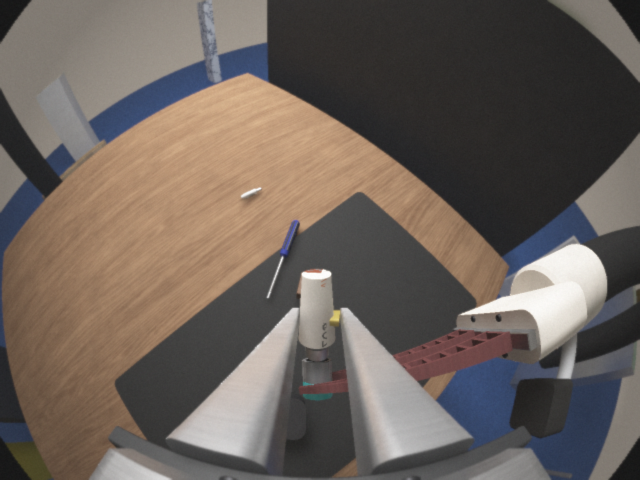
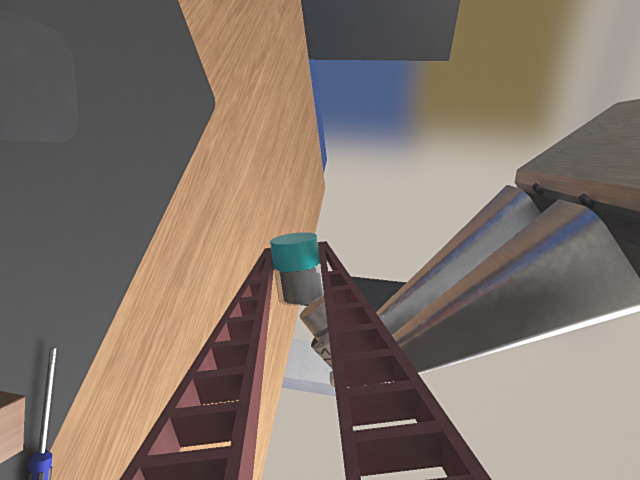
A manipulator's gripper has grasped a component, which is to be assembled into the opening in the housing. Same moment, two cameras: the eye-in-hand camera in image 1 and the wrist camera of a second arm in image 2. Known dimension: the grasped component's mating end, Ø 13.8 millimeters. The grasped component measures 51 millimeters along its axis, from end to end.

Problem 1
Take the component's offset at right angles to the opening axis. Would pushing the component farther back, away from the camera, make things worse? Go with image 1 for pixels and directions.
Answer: No
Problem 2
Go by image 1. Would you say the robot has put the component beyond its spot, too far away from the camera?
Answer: No
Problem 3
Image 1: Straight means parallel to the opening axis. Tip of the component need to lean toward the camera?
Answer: Yes
